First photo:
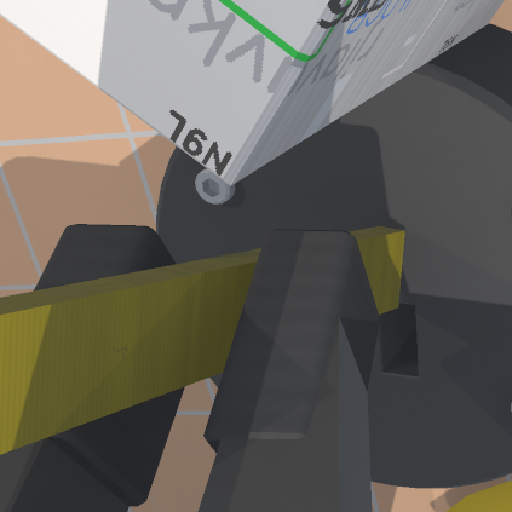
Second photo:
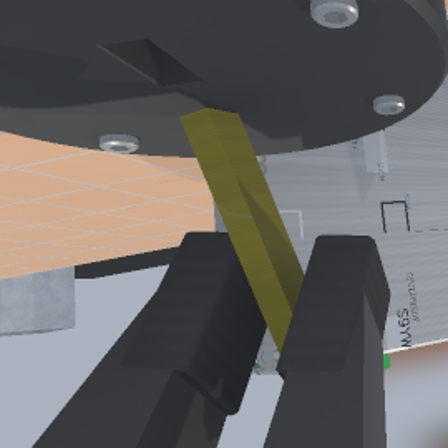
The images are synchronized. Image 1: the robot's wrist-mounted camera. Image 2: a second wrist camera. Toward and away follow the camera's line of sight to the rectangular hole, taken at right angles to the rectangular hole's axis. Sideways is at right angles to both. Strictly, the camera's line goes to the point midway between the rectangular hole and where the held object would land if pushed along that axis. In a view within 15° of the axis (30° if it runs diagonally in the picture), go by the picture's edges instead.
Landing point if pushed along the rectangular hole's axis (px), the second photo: (210, 103)
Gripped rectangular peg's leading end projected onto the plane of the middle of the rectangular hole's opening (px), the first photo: (394, 260)

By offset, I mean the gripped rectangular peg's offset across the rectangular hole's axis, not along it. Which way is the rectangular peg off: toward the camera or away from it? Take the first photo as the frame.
Toward the camera, 10.1 mm.
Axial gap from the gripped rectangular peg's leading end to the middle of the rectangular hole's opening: 0.0019 m
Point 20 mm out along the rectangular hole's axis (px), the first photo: (333, 431)
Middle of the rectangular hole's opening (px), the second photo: (156, 65)

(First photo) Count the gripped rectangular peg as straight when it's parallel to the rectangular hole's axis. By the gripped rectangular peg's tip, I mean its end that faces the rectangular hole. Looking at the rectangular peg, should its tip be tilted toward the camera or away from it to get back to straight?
toward

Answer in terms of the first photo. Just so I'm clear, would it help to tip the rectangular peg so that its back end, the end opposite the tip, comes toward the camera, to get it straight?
No
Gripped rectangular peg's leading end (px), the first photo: (388, 266)

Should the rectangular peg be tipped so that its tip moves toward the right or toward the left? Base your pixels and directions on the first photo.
Its tip should move toward the left.

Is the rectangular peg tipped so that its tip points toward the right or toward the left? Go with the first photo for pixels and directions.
Its tip points toward the right.
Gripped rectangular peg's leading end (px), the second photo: (210, 115)
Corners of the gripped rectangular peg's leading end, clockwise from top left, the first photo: (379, 226), (405, 230), (398, 307), (373, 302)
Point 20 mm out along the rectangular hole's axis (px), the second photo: (163, 223)
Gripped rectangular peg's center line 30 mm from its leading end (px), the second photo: (289, 303)
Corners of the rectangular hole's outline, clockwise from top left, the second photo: (99, 46), (147, 40), (204, 82), (164, 87)
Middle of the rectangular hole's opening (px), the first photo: (398, 340)

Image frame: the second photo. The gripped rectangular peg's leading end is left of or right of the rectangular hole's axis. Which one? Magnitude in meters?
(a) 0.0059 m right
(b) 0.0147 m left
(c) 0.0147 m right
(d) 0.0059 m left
a

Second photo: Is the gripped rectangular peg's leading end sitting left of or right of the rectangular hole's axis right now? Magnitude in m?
Right, 0.0059 m
